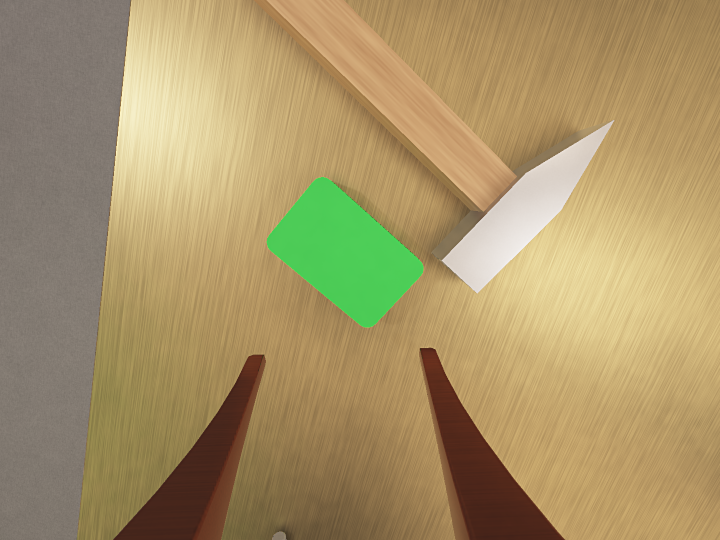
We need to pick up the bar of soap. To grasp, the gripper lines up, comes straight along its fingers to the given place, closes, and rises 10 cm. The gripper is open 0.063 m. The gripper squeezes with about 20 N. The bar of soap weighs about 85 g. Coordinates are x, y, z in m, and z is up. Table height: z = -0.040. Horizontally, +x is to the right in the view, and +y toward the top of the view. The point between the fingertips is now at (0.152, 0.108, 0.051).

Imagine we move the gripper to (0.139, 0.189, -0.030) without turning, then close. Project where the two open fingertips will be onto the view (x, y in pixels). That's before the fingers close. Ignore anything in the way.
(273, 169) and (379, 164)

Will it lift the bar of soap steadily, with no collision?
No.

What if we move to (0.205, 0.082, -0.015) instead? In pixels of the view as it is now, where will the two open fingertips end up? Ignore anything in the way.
(384, 347) and (486, 343)

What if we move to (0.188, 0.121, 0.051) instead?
(354, 329) and (511, 323)
